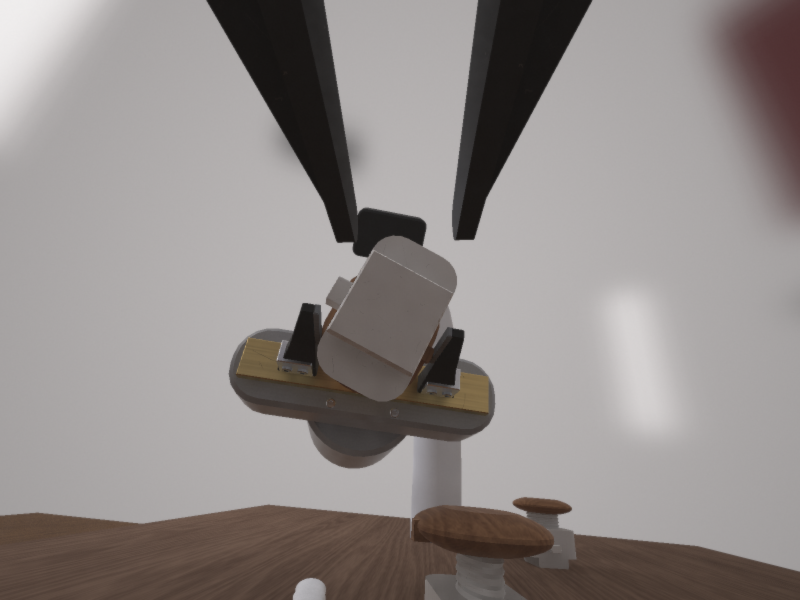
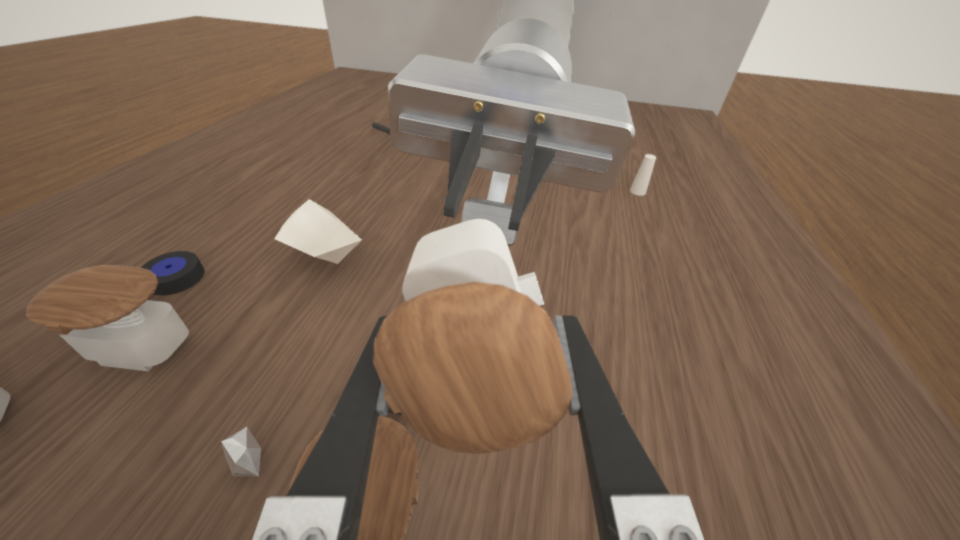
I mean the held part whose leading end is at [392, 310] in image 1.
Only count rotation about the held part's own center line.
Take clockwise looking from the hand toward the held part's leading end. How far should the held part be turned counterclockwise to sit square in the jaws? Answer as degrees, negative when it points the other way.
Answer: -18.9
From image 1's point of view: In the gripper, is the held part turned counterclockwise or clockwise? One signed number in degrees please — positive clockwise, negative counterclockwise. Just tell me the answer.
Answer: 18.9
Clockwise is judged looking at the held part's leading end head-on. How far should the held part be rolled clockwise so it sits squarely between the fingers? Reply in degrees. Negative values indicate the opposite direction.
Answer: -18.9
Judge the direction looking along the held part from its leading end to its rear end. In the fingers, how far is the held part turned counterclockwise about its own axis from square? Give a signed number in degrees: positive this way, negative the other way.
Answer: -18.9
